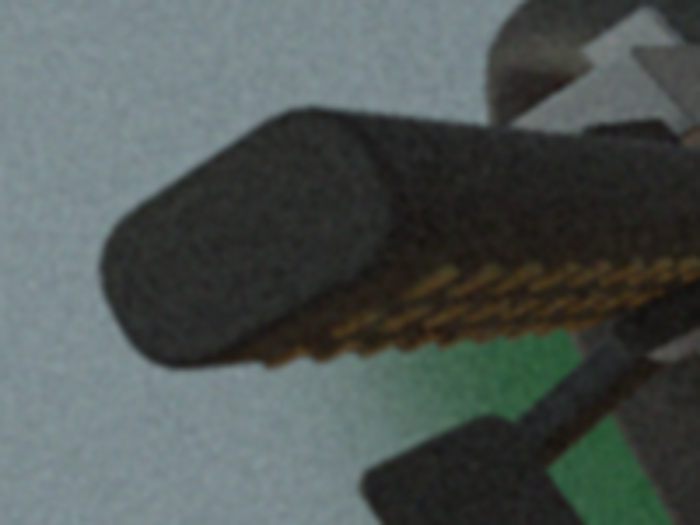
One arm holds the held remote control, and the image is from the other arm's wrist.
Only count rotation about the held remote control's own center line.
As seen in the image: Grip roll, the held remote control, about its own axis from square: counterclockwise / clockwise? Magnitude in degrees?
3.4 degrees clockwise
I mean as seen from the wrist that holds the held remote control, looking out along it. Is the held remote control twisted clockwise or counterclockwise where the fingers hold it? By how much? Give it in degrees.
3.4 degrees counterclockwise
